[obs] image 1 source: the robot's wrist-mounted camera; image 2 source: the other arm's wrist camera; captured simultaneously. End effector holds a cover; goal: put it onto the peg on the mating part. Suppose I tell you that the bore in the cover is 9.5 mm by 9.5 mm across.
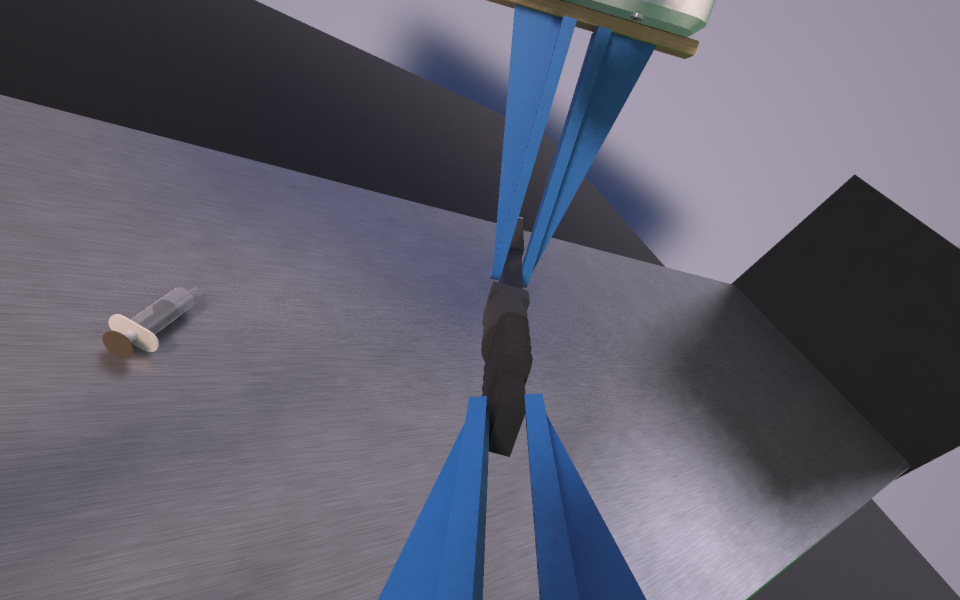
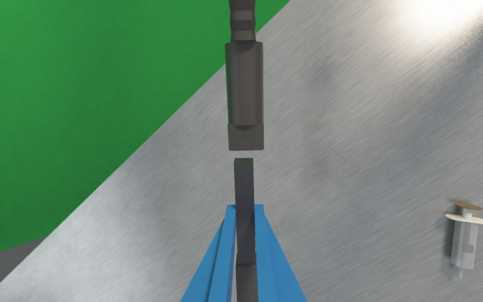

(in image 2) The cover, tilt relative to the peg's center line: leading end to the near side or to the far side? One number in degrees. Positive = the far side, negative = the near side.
4.5
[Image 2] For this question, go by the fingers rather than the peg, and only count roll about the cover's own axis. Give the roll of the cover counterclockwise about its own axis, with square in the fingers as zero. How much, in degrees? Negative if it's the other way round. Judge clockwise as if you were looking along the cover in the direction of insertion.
-20.0
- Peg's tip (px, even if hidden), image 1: [509, 296]
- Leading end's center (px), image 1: [505, 302]
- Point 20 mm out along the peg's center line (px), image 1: [509, 315]
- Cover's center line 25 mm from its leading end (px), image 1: [505, 324]
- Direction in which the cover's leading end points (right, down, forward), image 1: [0.05, -0.33, 0.94]
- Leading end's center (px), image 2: [246, 145]
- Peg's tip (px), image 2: [243, 160]
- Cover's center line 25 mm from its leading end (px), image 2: [245, 92]
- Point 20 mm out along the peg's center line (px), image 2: [242, 118]
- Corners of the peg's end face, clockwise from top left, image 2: [234, 158], [253, 157], [253, 162], [233, 162]
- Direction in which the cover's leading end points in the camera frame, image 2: [0.03, 0.96, 0.28]
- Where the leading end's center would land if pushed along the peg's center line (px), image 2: [247, 159]
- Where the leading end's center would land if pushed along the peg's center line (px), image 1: [506, 296]
